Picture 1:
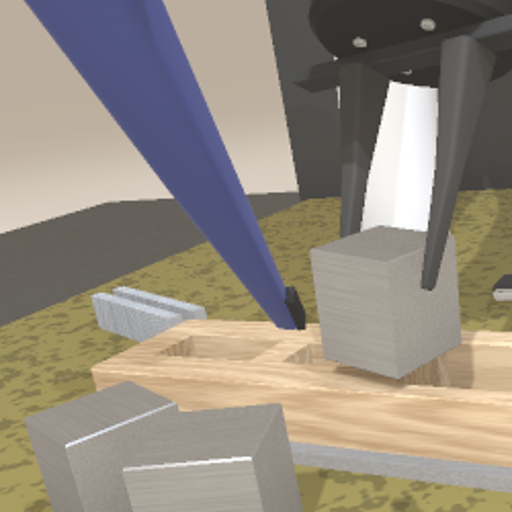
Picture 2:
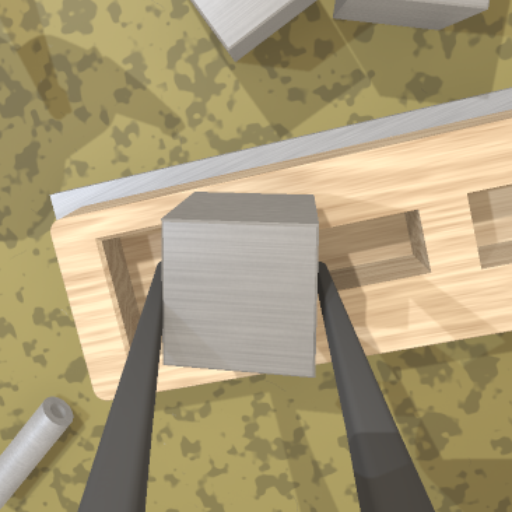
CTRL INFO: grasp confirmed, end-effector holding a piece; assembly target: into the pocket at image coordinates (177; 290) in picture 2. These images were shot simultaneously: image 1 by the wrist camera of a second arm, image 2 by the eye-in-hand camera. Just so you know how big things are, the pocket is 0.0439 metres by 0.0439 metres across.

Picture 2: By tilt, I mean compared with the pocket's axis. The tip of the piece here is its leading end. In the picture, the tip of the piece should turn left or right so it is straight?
left
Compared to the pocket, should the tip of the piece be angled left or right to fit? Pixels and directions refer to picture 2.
Left.
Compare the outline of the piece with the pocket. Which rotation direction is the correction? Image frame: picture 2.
Counterclockwise
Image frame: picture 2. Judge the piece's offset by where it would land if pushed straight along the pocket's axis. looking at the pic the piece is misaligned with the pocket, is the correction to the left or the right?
to the left
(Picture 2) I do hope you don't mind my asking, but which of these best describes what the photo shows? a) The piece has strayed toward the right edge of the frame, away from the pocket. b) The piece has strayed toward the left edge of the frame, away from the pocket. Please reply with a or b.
a
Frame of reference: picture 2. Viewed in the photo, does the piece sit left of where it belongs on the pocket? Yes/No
No
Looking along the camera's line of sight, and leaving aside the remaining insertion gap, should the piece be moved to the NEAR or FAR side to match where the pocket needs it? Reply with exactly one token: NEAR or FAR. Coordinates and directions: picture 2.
FAR
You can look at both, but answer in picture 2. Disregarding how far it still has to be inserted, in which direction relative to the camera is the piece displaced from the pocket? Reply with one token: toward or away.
toward
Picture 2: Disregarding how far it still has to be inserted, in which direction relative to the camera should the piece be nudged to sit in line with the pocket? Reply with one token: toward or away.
away
